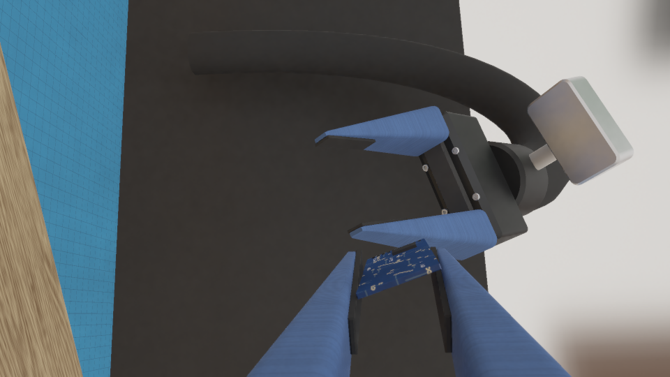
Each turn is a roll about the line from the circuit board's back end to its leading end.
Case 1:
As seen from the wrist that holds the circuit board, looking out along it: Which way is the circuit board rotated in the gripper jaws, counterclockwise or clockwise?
Counterclockwise
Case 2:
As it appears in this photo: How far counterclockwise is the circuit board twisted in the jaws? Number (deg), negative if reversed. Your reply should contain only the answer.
18
